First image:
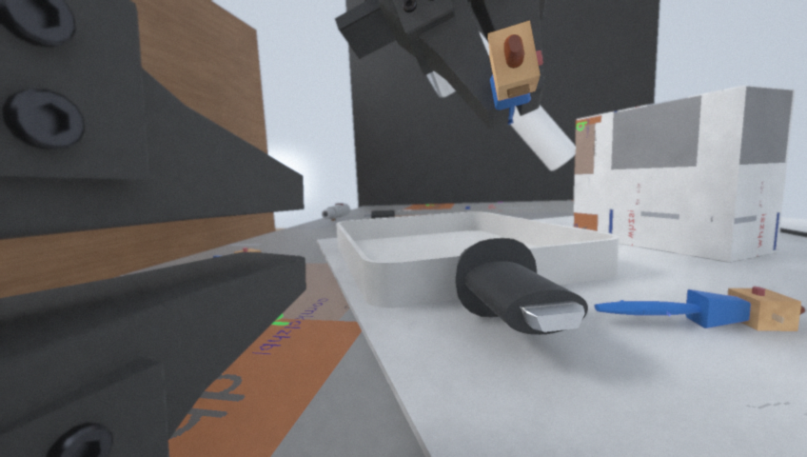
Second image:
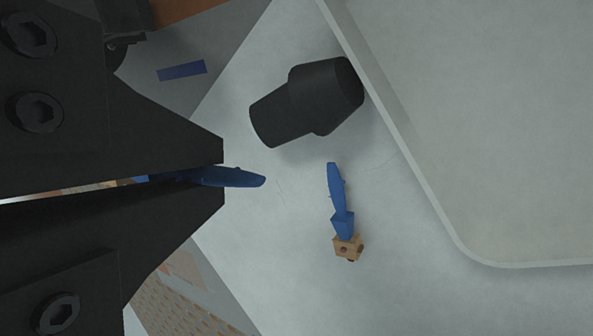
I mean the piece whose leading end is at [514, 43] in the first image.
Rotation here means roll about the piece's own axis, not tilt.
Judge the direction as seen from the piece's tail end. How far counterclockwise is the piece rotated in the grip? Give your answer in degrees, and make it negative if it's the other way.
10.1
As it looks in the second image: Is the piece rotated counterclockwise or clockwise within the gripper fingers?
counterclockwise
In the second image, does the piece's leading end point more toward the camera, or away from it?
away
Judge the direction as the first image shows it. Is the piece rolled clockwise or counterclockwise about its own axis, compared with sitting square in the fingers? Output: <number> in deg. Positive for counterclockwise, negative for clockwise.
-10.1
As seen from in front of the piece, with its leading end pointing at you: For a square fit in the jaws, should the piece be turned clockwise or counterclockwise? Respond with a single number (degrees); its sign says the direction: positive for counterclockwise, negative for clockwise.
10.1
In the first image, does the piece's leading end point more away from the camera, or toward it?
toward
